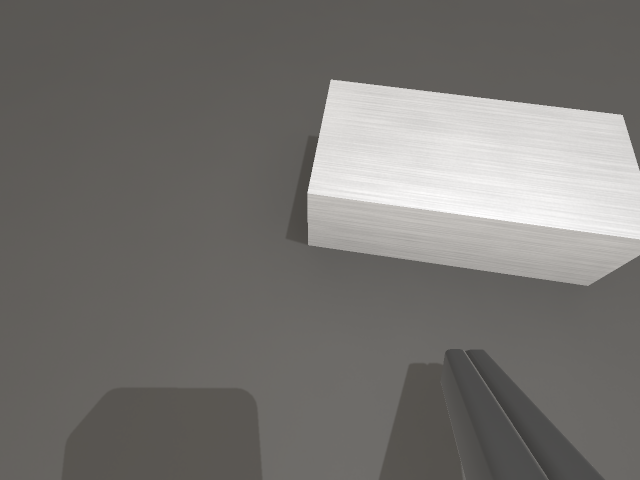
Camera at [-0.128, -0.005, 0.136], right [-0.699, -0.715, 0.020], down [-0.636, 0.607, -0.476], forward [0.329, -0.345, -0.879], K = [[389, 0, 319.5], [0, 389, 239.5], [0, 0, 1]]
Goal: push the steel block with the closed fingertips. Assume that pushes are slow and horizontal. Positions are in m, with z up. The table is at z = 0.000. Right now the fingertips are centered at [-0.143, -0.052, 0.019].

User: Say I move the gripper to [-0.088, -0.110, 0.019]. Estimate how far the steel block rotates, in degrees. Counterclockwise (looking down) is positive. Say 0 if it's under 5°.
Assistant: -22

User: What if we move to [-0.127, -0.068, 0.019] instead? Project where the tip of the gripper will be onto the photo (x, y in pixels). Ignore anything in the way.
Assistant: [449, 291]

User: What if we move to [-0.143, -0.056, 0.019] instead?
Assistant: [468, 355]

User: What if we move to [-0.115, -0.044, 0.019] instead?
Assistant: [370, 316]
